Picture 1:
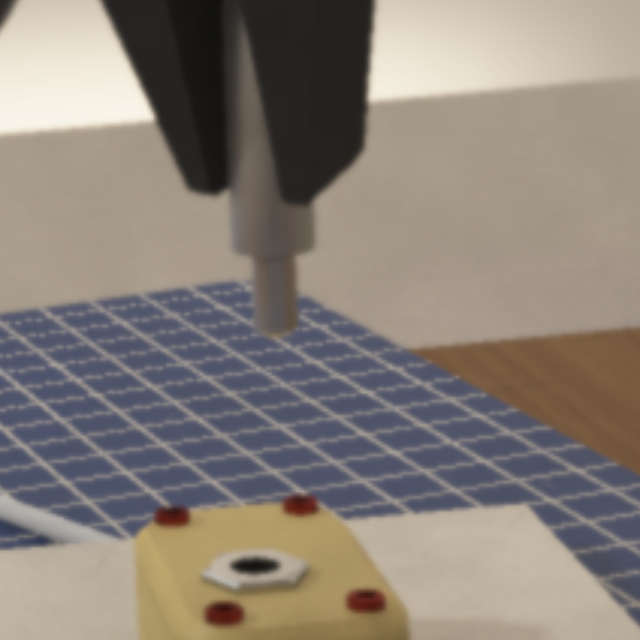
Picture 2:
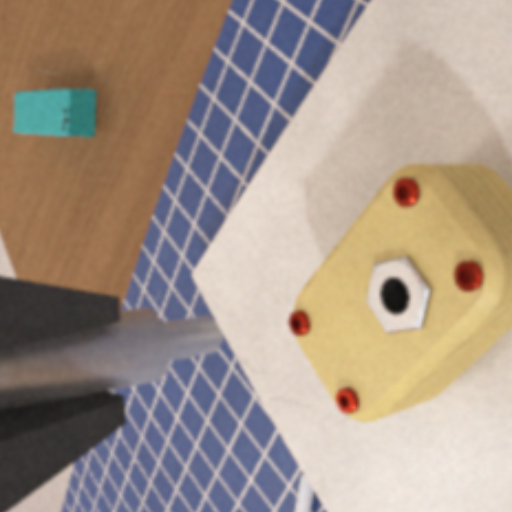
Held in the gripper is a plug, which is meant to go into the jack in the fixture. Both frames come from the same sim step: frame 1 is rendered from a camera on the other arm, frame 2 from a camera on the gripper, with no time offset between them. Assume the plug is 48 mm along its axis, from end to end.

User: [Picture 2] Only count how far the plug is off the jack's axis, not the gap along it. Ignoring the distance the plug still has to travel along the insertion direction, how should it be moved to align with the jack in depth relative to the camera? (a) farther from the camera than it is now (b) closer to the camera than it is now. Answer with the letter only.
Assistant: b
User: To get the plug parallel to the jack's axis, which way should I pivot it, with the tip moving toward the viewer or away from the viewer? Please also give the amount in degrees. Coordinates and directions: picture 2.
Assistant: 0°
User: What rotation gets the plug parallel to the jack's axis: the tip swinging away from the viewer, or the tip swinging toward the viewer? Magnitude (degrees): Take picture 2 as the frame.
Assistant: 0°
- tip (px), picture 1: x=276, y=333
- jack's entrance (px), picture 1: x=255, y=566
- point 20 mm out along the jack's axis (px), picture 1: x=249, y=409
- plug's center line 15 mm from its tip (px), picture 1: x=272, y=215
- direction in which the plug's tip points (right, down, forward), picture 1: [0.07, 0.97, 0.24]
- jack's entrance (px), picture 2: x=394, y=296
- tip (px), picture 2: x=213, y=333
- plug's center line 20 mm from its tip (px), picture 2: x=92, y=353
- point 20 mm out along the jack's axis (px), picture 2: x=300, y=314
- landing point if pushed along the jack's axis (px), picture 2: x=338, y=310
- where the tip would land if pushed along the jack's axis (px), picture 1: x=283, y=529
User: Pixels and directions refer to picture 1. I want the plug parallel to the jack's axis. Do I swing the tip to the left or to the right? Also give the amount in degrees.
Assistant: 0°
